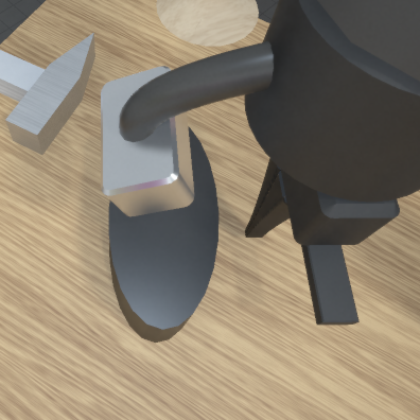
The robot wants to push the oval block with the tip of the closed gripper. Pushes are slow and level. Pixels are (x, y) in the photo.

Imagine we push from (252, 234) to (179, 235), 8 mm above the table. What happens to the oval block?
It slides along with almost no turn.
